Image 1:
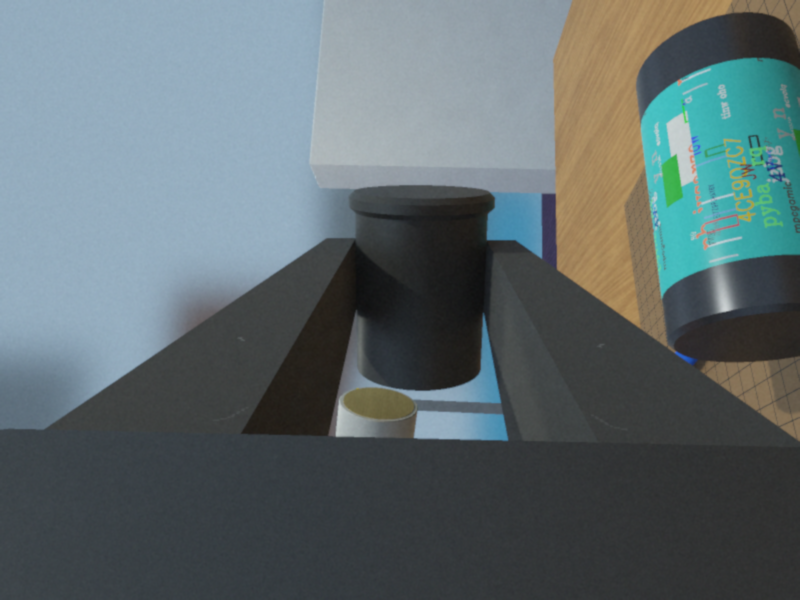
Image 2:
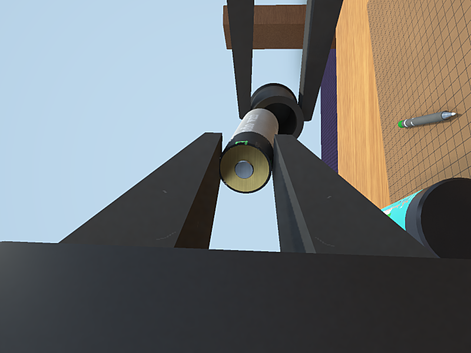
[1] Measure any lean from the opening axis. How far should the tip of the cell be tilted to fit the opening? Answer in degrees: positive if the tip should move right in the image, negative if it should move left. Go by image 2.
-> -6°

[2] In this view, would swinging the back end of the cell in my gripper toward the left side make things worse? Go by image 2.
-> Yes

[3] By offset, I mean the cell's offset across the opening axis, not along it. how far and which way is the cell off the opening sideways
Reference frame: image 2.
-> 10.4 mm left
